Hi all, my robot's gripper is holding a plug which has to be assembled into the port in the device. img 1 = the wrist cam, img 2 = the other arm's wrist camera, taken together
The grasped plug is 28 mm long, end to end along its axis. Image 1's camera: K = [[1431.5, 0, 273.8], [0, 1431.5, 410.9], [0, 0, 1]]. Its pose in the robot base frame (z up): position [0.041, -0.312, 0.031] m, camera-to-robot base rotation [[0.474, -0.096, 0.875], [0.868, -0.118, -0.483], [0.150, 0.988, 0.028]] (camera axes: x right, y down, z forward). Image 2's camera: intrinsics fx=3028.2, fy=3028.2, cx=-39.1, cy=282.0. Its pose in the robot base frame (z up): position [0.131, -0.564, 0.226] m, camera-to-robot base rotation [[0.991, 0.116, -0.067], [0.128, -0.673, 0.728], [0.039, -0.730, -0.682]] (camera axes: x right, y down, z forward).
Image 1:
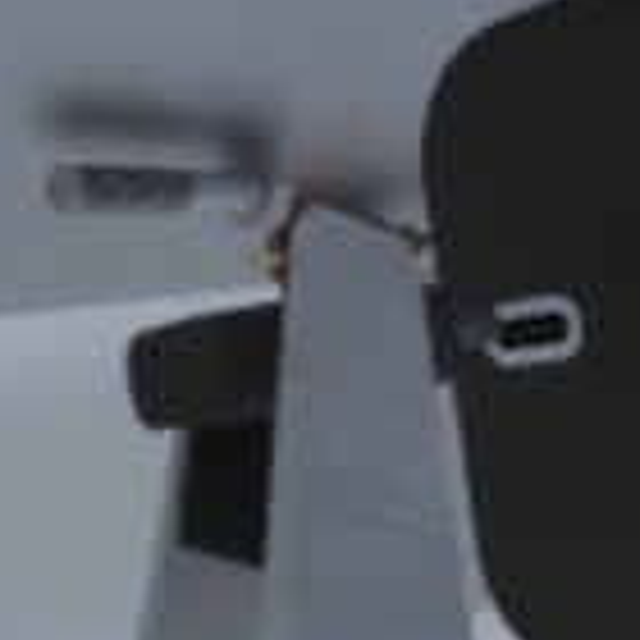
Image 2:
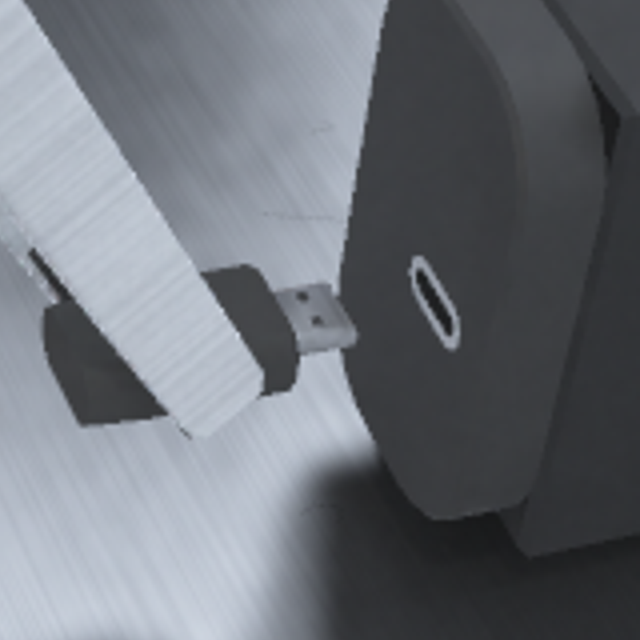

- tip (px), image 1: (467, 332)
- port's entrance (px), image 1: (531, 331)
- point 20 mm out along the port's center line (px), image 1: (349, 358)
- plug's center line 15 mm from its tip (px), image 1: (320, 353)
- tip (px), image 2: (341, 313)
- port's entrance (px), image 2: (435, 302)
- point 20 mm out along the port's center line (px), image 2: (238, 340)
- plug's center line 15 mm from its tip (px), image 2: (192, 341)
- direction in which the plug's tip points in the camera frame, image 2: [0.95, -0.18, 0.24]
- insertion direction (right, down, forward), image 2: [0.95, -0.18, 0.24]
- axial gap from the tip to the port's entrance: 8.9 mm
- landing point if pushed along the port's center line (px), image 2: (427, 296)
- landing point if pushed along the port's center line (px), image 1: (544, 321)

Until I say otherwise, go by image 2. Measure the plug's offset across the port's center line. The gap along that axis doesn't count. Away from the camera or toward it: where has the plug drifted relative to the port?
Away from it

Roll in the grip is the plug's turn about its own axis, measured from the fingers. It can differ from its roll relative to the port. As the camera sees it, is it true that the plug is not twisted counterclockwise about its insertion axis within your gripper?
Yes

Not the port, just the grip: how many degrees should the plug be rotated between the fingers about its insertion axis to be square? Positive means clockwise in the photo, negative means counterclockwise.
-26°

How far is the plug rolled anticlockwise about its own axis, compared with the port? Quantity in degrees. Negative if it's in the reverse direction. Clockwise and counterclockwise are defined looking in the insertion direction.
3
